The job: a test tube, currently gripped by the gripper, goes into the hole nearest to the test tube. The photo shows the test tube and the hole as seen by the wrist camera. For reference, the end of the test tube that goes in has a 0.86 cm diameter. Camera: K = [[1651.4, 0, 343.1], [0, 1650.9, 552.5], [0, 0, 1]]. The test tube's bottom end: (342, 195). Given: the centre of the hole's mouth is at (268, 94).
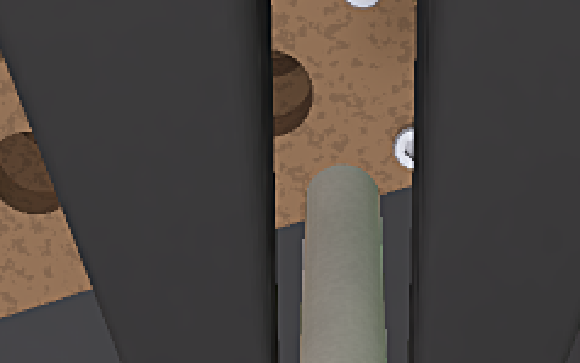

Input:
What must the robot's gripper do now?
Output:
Tilt the test tube's back end 2.3° toward the viewer, pivoting on its tip. Move the test tube 9.0 mm to the left and 2.5 mm toward the viewer. Then guide it straight in.
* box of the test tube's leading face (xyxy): [309, 164, 376, 225]
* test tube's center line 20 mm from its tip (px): (342, 277)
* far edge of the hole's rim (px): (269, 137)
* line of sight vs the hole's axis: 19.9°
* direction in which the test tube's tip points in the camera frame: [0.00, -0.61, 0.79]
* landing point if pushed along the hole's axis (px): (338, 112)
